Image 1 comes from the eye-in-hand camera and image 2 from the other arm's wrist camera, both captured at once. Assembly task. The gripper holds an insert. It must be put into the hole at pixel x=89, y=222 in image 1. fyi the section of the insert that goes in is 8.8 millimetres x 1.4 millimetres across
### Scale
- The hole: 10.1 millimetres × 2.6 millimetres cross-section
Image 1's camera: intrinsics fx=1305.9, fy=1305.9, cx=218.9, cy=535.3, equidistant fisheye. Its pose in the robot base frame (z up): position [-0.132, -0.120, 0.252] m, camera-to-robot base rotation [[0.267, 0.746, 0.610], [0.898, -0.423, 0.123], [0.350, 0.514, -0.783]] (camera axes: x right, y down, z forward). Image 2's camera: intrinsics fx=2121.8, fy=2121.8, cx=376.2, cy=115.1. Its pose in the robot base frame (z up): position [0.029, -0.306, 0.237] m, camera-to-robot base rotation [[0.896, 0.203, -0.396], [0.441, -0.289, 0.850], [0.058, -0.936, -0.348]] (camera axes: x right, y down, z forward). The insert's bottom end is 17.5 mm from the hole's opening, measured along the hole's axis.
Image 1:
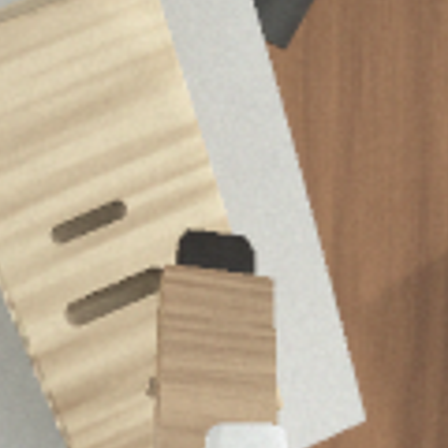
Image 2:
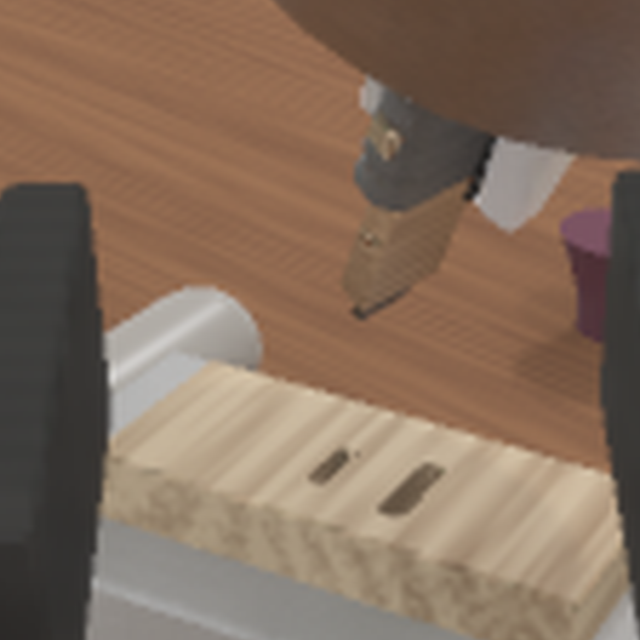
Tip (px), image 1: (216, 235)
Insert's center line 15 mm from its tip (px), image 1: (215, 342)
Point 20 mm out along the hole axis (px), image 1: (137, 279)
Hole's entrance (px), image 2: (332, 465)
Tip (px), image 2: (378, 306)
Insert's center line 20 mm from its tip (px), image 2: (410, 220)
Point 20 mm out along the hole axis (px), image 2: (341, 318)
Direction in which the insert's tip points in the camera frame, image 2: [-0.19, 0.57, 0.80]
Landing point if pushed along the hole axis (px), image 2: (370, 430)
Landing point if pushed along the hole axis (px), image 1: (166, 190)
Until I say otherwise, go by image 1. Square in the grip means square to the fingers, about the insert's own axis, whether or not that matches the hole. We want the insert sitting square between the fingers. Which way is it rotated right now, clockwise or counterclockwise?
Right now it's rotated clockwise, by 11°.
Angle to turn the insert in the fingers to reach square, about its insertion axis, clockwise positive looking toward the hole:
-11°
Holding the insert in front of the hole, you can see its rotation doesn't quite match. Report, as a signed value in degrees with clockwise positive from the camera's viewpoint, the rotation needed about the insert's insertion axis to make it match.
-23 degrees
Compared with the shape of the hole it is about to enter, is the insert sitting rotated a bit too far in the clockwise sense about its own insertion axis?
Yes
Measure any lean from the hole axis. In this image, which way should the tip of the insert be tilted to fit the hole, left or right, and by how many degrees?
Left, 18 degrees
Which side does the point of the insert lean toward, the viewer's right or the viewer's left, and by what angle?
The viewer's right, 18°
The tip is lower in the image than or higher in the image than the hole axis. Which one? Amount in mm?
3 mm higher
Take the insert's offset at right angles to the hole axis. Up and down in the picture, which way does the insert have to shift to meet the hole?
Down
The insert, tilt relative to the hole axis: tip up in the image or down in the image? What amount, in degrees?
29° up
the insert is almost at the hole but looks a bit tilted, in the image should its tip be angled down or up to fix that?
its tip should be angled down.
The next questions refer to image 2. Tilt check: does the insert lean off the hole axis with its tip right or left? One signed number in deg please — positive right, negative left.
-9
